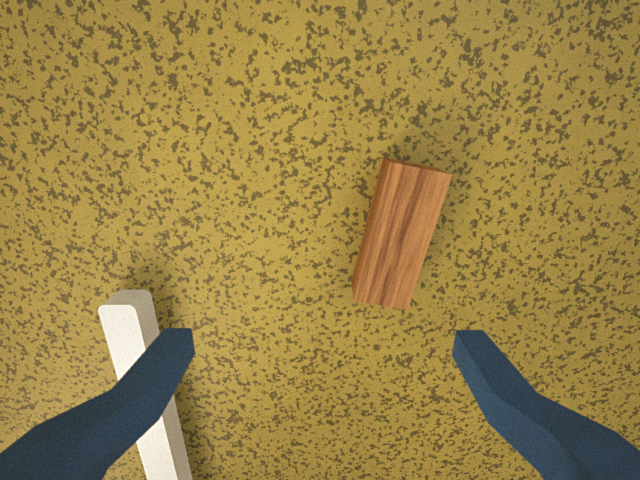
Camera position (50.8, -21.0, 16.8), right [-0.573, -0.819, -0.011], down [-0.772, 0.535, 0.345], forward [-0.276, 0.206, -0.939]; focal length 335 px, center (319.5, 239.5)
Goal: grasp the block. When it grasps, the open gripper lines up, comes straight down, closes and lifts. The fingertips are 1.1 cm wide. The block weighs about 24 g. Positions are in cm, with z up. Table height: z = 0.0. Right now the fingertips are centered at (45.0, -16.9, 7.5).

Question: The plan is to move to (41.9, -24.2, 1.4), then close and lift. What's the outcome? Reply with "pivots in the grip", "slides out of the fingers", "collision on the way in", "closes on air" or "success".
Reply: collision on the way in

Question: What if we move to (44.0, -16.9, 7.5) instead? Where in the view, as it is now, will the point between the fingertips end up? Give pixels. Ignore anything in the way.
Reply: (340, 363)

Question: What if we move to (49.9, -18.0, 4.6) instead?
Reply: (273, 188)

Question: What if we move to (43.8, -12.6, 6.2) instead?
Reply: (253, 393)

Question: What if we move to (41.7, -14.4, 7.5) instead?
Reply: (318, 433)

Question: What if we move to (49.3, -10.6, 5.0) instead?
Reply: (136, 305)

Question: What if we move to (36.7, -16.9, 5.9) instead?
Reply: (429, 448)

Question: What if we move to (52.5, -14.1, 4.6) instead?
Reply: (145, 189)
